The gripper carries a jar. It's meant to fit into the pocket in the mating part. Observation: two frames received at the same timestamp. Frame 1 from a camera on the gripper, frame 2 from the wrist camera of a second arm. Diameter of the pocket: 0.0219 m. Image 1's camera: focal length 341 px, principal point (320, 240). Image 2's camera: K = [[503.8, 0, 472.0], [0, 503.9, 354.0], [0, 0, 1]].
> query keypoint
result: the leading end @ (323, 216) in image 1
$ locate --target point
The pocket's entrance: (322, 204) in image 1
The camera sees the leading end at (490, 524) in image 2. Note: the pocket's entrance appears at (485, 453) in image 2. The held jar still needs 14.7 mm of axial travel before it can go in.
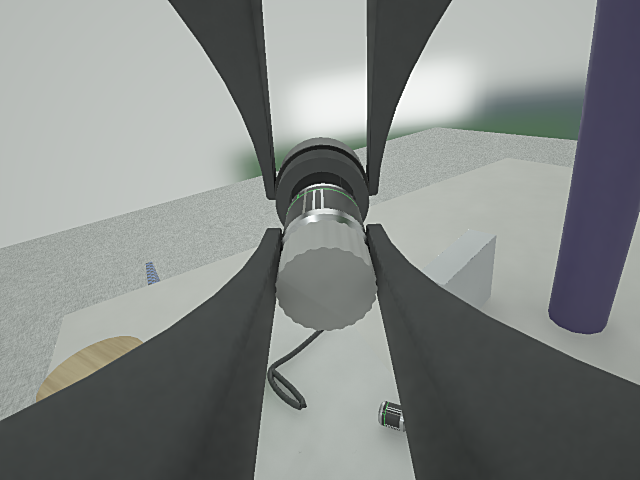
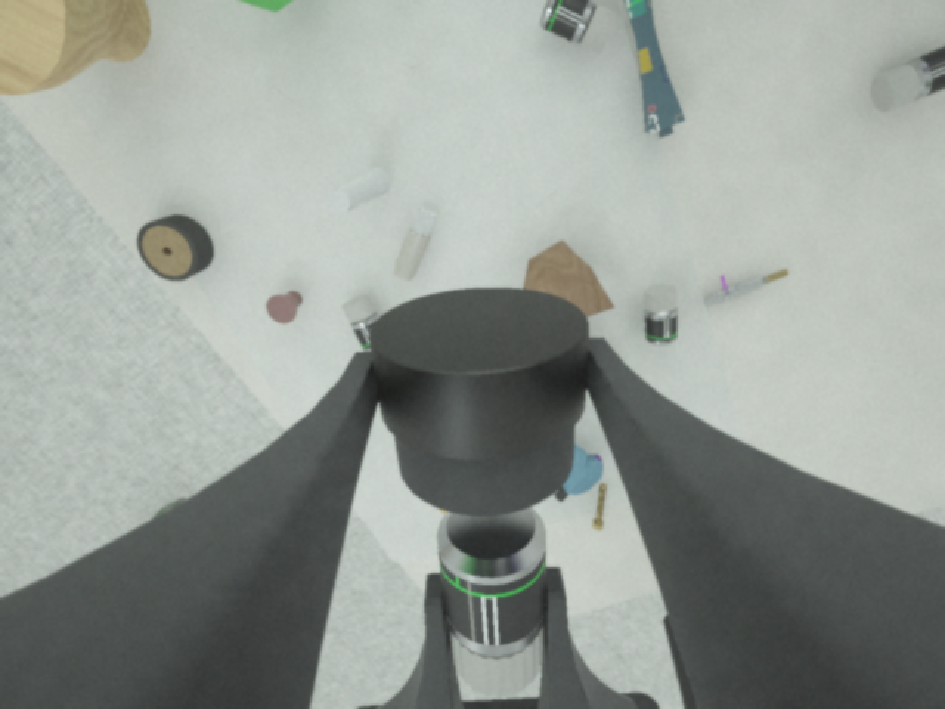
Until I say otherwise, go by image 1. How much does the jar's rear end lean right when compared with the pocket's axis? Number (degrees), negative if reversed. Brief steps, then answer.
Leading end at (323, 216)
30 mm back along its center line: (325, 272)
If it were straight, that would be at (325, 272)
The difference has a component of 0.0 px right
At about 4.8 px/mm, that's 0.0 / 4.8 = 0.0 mm
Its rear end leans asin(0.0 / 30) = 0° that way
Answer: 0

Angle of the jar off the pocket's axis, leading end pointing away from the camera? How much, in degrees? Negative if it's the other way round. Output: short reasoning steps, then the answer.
If it were straight, the jar would be seen about 23° from end-on
It's seen about 23° from end-on
Its rear end leans 23 - 23 = 0°
Answer: 0

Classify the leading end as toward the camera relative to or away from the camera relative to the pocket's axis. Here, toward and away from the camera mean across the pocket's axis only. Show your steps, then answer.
Image 1: leading end at (323, 216), pocket at (322, 204)
Image 2: leading end at (490, 524), pocket at (485, 453)
Let g be the gap along the axis, d the offset away from image 1's camera, and s the offset to the right in image 1
s ≈ 0.1 mm
In image 1 it looks 3.3 mm out along the axis: 0.36 g + 0.93 d = 3.3
In image 2 it looks 13.0 mm out along the axis: 0.8 g - 0.6 d = 13.0
Solving: g = 14.7 mm, d = -2.1 mm
Answer: toward
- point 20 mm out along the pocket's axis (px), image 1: (323, 230)
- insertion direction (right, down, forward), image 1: [-0.01, -0.46, 0.89]
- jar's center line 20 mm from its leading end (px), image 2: (494, 598)
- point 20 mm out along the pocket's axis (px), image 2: (490, 536)
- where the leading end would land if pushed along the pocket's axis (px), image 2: (486, 460)
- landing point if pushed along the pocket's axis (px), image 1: (322, 198)
